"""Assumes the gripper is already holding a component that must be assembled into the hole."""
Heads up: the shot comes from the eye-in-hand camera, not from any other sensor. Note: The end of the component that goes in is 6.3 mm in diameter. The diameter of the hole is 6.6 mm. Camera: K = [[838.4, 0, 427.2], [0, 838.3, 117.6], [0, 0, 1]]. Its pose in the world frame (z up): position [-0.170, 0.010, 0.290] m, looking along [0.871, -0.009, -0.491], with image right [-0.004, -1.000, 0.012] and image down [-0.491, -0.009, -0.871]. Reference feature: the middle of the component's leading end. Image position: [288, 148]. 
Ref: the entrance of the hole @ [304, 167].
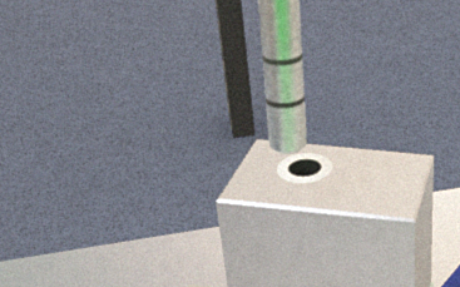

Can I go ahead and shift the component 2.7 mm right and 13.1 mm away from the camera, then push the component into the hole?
No. Swing the component's rear end 4 deg toward the camera, pivoting on its tip. Then make that move, and push it straight in.
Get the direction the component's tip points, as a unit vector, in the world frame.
[-0.07, 0.00, -1.00]
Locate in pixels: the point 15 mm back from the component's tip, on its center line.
[283, 67]
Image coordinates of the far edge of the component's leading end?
[288, 142]
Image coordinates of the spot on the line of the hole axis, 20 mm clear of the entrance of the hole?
[298, 74]
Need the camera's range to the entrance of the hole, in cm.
16.3 cm
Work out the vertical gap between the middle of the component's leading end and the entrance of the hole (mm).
12.6 mm
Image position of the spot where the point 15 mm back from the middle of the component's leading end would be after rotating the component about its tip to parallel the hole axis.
[282, 69]
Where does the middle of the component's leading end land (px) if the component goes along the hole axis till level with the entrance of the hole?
[293, 208]
